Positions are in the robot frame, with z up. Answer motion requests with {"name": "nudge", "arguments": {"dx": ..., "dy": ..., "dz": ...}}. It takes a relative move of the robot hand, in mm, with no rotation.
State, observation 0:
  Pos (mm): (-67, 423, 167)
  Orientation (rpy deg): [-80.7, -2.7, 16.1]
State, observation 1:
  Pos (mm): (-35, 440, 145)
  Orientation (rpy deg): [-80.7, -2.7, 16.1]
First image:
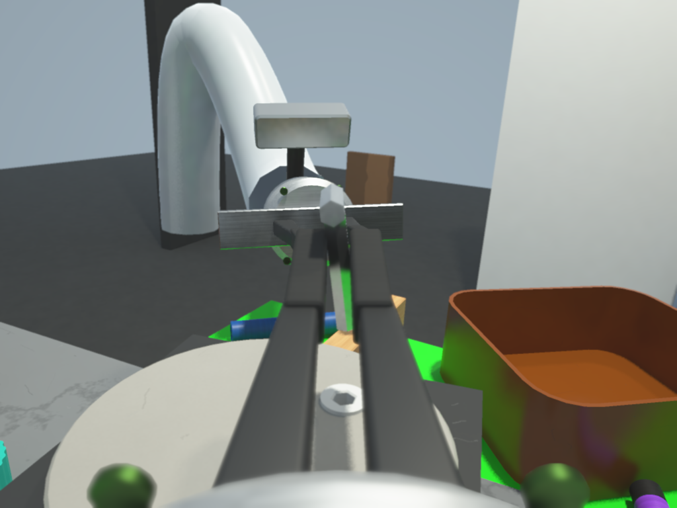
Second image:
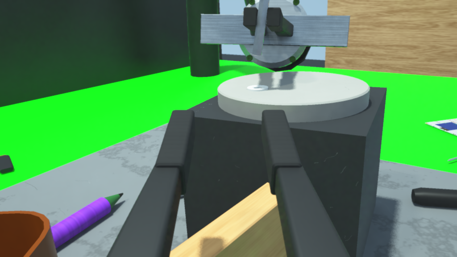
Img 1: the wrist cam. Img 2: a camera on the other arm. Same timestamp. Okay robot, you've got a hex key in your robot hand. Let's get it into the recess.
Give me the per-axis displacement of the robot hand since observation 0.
(32, 17, -22)
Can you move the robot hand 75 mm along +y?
{"name": "nudge", "arguments": {"dx": 0, "dy": 75, "dz": 0}}
